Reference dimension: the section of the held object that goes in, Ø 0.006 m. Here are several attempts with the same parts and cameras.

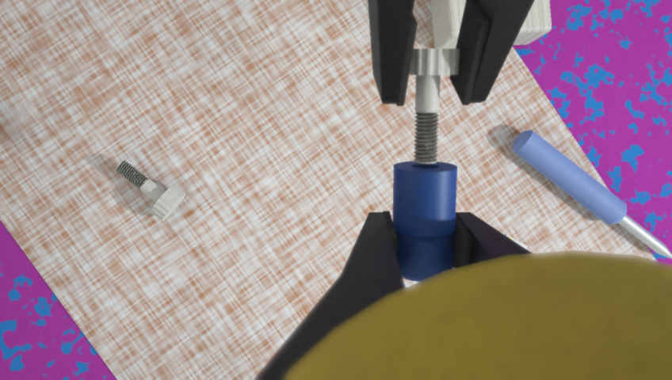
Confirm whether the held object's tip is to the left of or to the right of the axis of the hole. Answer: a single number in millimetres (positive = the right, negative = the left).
0.0
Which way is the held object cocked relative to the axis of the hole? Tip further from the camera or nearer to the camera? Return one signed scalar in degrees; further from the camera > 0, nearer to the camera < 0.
0
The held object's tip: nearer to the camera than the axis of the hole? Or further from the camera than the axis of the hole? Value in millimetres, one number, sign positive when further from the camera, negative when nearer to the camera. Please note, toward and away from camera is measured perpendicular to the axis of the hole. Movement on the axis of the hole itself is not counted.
0.0
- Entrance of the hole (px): (425, 166)
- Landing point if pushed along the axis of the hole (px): (425, 166)
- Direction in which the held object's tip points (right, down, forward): [0.00, 0.98, 0.21]

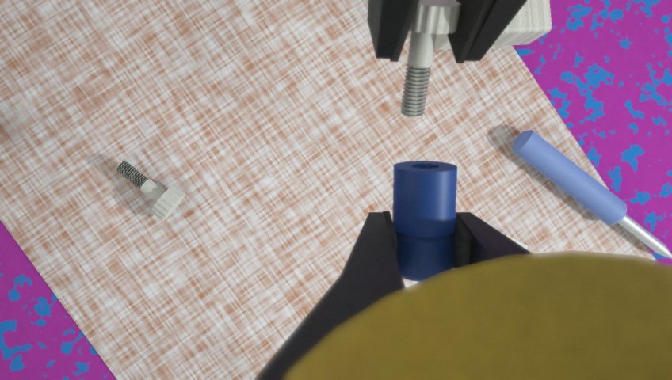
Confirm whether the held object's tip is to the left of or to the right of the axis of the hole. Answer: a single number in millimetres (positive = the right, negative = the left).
-3.6
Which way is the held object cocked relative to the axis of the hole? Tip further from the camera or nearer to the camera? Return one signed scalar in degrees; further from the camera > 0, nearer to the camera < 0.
14
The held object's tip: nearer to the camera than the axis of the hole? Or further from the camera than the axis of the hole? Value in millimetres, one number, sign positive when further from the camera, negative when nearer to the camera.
1.3
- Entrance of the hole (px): (425, 166)
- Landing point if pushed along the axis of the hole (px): (410, 164)
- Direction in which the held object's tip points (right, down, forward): [-0.09, 0.89, 0.46]

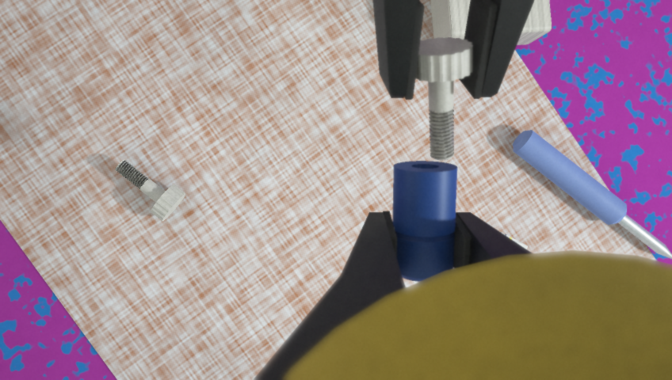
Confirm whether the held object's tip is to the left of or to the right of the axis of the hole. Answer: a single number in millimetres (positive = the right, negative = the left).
4.0
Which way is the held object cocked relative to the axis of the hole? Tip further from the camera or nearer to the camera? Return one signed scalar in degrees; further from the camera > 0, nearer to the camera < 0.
17
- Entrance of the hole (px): (425, 166)
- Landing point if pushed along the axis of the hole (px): (441, 166)
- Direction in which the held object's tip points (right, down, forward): [0.10, 0.87, 0.47]
